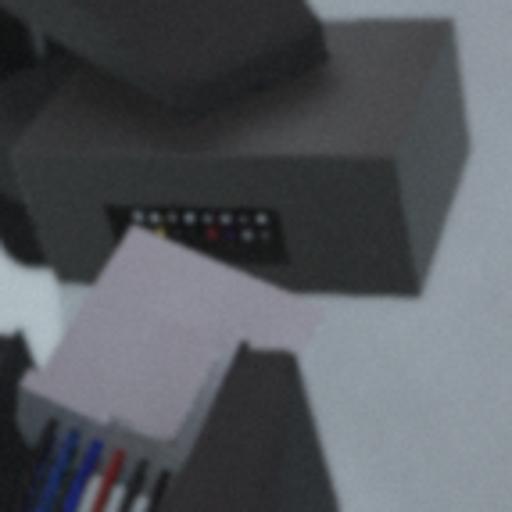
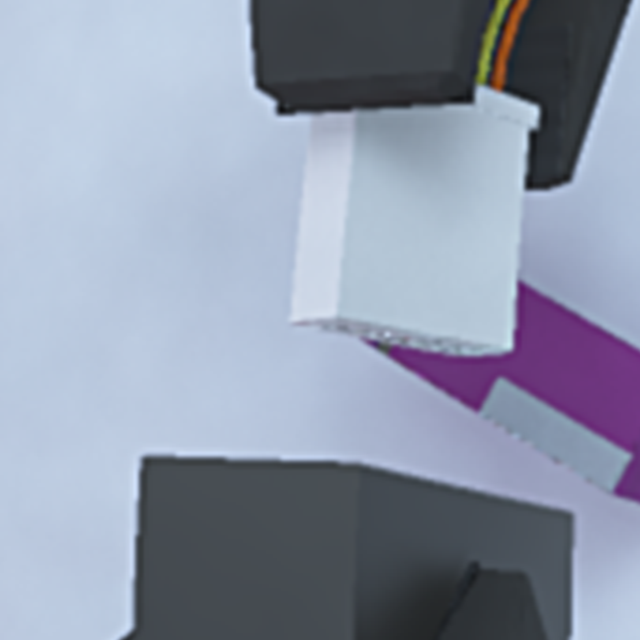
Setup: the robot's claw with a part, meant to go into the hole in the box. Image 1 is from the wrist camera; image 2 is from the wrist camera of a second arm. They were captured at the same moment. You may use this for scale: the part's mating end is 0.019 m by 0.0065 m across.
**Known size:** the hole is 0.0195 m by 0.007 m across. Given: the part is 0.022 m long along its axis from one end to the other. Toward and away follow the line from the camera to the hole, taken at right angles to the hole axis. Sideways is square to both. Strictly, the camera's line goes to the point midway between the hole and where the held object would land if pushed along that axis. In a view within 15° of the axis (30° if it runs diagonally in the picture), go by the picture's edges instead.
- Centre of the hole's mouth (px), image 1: (195, 235)
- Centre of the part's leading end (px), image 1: (223, 289)
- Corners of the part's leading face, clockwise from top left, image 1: (134, 223), (327, 306), (311, 354), (124, 273)
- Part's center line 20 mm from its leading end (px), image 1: (140, 446)
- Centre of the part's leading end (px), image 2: (404, 339)
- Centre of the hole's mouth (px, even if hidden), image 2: (388, 486)
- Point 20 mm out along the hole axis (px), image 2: (407, 226)
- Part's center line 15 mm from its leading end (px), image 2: (419, 162)
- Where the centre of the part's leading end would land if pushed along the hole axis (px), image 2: (394, 494)
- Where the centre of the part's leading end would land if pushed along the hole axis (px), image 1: (264, 207)

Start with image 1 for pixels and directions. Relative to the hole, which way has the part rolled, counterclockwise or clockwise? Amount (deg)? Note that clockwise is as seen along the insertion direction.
Clockwise, 26°

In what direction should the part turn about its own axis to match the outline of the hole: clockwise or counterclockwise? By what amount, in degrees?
Counterclockwise, 26°

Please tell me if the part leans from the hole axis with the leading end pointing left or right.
Right

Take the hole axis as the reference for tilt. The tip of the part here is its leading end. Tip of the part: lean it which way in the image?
Left

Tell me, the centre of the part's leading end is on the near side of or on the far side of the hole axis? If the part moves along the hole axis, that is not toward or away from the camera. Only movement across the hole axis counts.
Near side

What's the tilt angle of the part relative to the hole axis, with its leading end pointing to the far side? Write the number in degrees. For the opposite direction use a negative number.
-1

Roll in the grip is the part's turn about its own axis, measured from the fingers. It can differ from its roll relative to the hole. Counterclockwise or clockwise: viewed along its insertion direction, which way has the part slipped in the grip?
It has slipped clockwise in the grip.

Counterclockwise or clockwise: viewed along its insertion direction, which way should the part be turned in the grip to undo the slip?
It should be turned counterclockwise in the grip.

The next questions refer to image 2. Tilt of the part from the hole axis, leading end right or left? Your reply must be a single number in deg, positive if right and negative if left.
1
